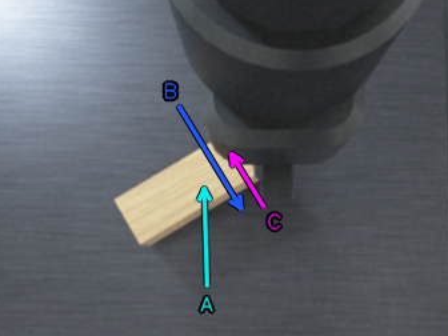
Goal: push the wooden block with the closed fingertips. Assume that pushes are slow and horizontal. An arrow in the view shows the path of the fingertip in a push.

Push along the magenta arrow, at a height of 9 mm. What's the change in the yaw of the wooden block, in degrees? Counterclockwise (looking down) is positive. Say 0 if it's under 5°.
35
